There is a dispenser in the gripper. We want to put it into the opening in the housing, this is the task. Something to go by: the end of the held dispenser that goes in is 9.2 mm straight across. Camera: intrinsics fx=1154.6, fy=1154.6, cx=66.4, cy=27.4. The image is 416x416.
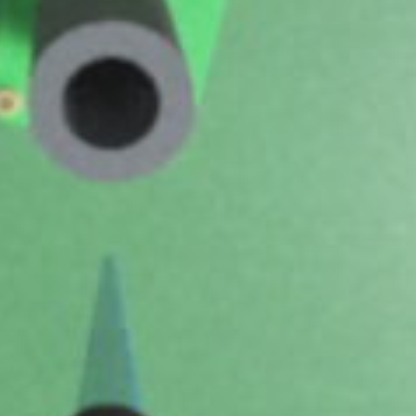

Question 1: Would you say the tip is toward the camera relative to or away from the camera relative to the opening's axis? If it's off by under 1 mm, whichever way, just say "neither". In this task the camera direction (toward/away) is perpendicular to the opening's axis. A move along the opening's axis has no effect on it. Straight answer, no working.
away
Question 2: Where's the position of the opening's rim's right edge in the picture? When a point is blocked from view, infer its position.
[161, 100]
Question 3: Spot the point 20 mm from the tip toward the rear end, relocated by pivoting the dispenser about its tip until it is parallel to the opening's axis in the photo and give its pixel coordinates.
[113, 324]
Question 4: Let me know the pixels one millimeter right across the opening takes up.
5.9
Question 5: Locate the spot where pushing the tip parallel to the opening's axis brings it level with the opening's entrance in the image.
[106, 218]
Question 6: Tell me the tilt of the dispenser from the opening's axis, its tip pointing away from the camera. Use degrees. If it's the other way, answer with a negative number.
1
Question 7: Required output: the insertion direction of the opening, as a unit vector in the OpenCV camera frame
[0.00, -0.28, 0.96]
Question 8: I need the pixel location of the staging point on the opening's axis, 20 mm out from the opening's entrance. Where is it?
[115, 148]
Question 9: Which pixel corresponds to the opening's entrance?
[110, 104]
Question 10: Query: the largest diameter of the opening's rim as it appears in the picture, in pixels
100 px
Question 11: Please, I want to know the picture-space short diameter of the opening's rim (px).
94 px
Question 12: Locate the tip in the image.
[108, 259]
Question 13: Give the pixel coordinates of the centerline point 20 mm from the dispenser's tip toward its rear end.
[109, 323]
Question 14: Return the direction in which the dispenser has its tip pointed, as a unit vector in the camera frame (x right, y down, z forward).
[0.03, -0.27, 0.96]
